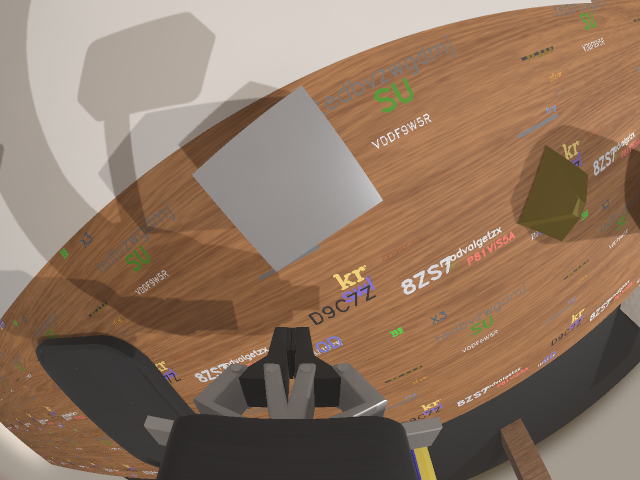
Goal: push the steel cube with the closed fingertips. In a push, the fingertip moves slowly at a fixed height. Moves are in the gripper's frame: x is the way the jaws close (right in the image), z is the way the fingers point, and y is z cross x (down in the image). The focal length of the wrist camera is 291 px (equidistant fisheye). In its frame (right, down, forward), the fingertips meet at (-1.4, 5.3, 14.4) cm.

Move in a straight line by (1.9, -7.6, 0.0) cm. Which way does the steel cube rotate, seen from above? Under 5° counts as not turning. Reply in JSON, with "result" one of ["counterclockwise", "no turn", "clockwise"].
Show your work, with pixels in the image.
The push goes from (293, 343) to (333, 198).
In the image, it goes mostly up.
The center of mass is at (290, 172).
The push's line passes right of the center of mass.
Pushing up, right of the center of mass, turns it counterclockwise.
Answer: {"result": "counterclockwise"}

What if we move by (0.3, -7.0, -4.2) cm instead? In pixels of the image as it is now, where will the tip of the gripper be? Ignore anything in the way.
(285, 267)

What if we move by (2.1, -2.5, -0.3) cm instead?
(335, 307)
